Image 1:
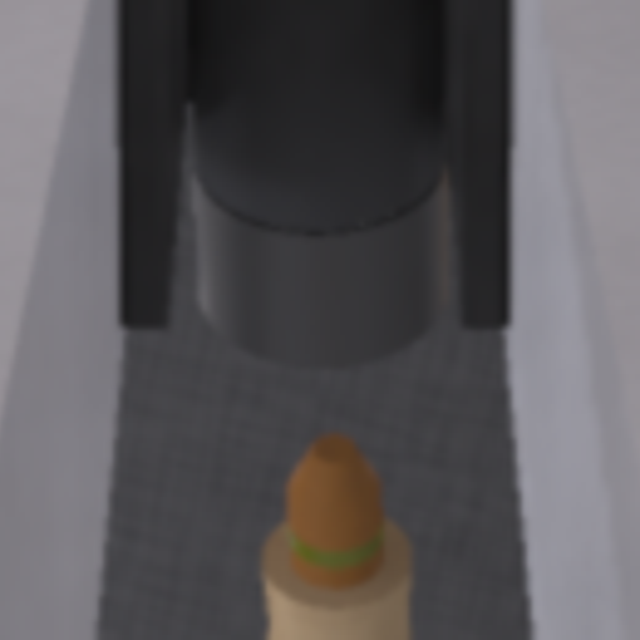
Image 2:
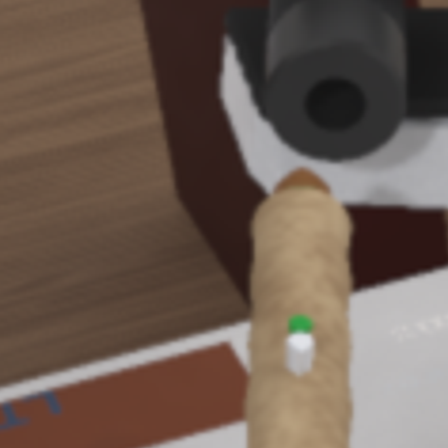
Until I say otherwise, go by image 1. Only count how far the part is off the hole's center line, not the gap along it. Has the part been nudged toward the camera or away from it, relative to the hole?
Away from it
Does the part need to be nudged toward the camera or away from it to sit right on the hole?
Toward it
